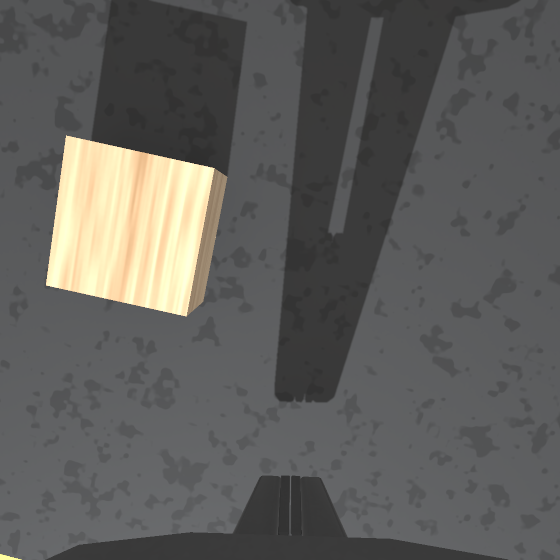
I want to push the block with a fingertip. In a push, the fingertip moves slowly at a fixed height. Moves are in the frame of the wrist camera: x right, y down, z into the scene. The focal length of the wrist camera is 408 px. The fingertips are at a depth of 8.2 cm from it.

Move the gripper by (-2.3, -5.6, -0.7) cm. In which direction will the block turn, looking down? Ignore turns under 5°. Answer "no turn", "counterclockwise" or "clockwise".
counterclockwise
